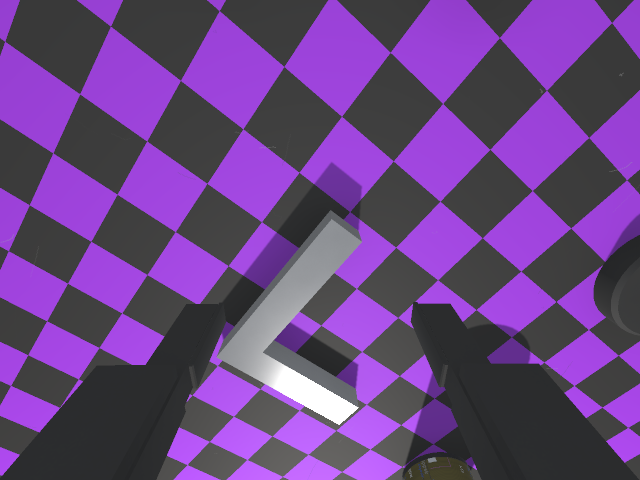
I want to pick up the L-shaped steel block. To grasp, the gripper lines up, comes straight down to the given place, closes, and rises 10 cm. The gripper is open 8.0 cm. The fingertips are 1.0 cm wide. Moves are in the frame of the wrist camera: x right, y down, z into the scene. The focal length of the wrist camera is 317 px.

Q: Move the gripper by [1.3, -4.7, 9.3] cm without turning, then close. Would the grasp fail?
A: Yes.

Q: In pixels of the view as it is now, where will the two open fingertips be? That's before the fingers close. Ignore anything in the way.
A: [281, 217] and [392, 217]

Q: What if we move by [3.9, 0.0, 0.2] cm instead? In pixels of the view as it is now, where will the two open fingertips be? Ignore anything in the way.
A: [316, 311] and [500, 310]

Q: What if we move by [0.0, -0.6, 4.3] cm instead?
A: [248, 283] and [389, 283]
